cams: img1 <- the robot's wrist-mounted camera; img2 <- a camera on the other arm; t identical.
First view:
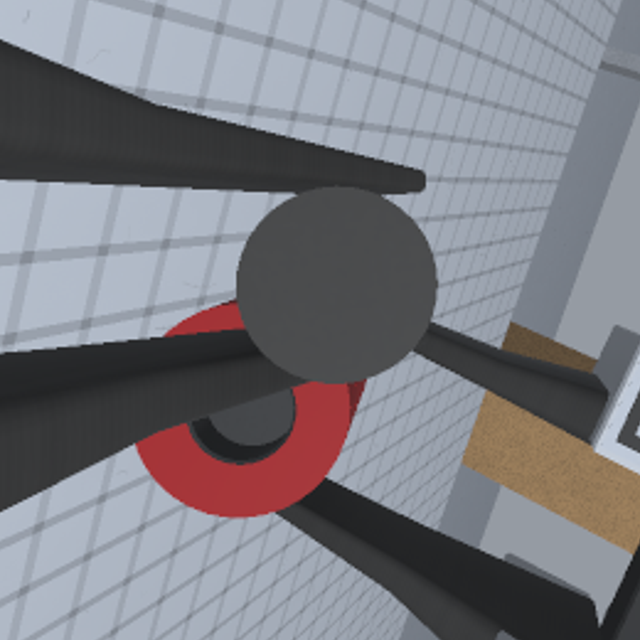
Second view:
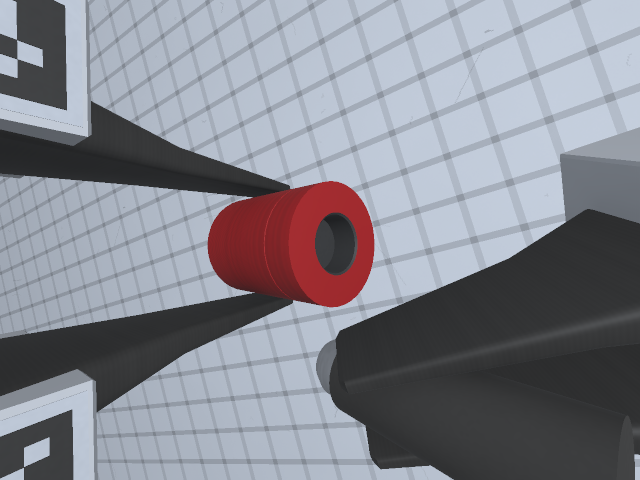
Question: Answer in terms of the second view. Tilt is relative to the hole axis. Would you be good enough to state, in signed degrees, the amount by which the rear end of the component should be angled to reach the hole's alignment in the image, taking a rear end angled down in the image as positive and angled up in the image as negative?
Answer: -1.5°

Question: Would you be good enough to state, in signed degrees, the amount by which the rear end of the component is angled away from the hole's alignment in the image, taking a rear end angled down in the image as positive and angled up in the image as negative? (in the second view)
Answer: +1.5°

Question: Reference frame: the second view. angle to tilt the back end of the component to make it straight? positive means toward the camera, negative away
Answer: -4.6°

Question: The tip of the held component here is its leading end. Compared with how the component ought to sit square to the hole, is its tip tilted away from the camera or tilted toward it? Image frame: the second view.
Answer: Away from the camera

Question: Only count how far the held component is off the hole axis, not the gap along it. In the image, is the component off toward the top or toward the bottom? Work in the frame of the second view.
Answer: Bottom
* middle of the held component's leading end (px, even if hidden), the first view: [350, 249]
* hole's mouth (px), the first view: [241, 410]
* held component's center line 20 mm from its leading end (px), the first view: [346, 260]
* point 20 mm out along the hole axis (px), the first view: [194, 457]
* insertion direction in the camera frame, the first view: [-0.09, 0.00, 1.00]
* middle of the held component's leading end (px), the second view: [332, 361]
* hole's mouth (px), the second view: [337, 243]
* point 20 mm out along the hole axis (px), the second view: [421, 242]
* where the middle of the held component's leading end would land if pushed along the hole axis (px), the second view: [330, 361]
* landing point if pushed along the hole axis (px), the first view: [350, 249]

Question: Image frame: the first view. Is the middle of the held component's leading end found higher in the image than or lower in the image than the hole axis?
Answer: higher

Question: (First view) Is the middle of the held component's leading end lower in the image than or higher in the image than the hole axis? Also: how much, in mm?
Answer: 21 mm higher
